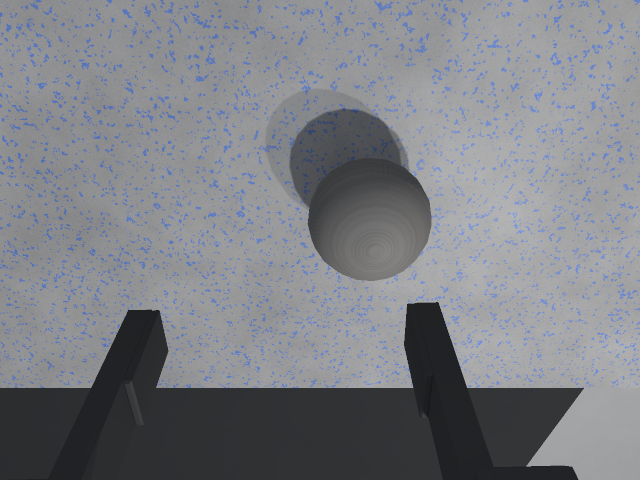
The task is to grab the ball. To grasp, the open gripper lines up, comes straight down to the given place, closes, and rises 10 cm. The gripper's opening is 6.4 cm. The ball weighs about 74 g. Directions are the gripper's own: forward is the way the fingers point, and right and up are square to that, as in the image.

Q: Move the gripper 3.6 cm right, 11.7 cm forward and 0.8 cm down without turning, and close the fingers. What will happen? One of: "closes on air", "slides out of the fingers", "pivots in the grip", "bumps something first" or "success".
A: slides out of the fingers
